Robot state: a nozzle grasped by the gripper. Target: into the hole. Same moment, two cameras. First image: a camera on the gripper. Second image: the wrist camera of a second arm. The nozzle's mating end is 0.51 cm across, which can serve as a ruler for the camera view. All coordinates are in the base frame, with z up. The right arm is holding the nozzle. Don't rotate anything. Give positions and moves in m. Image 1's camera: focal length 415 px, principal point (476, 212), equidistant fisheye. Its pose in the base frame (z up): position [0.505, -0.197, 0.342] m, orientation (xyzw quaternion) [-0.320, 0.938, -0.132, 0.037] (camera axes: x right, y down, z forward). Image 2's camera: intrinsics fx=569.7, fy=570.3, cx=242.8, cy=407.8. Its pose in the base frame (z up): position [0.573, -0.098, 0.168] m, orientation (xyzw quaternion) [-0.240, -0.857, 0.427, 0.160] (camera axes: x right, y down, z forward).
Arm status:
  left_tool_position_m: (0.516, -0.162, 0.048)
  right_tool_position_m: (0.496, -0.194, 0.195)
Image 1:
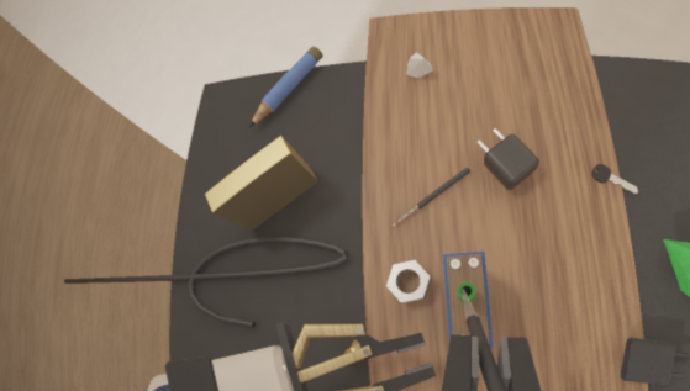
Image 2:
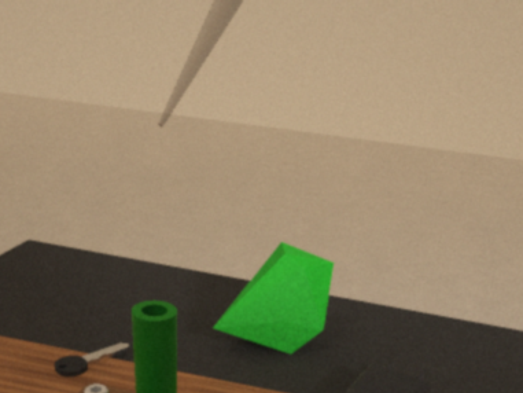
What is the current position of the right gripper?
(0.496, -0.194, 0.195)
